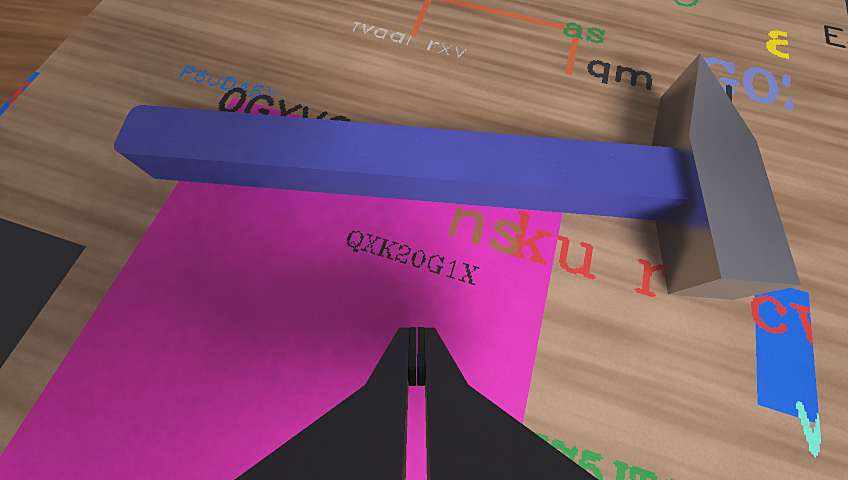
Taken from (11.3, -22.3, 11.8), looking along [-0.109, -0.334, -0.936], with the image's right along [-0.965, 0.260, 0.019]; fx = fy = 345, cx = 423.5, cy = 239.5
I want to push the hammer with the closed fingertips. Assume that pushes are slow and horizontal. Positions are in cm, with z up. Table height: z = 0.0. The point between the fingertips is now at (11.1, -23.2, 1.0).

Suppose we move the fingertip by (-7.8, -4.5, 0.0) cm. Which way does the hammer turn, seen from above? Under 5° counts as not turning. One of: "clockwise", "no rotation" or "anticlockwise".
clockwise

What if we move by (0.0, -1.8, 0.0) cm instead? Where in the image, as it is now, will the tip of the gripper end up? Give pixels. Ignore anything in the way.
(402, 278)
